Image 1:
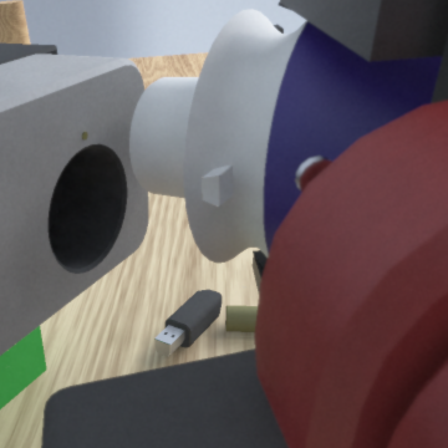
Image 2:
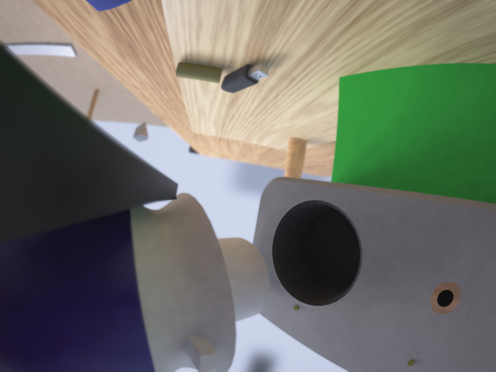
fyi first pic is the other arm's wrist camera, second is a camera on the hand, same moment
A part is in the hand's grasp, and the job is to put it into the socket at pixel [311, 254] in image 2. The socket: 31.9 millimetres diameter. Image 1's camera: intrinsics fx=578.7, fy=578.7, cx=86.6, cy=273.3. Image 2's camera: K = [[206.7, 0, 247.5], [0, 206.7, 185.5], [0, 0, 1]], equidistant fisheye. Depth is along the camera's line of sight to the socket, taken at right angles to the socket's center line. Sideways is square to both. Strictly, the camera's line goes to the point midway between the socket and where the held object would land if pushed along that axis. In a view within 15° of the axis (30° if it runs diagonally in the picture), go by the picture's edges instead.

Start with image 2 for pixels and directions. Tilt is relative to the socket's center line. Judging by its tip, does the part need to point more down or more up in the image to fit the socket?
down
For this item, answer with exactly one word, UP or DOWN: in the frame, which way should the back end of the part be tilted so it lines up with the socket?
UP
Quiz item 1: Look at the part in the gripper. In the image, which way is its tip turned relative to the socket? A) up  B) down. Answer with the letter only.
A
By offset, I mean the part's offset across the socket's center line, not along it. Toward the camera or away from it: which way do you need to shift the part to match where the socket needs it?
Toward
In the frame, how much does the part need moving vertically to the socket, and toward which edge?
2.7 mm, toward the top edge
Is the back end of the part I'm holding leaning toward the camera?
No.
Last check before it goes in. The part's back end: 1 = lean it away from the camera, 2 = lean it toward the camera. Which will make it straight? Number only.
2
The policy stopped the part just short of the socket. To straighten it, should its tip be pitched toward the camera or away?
Its tip should be pitched away from the camera.
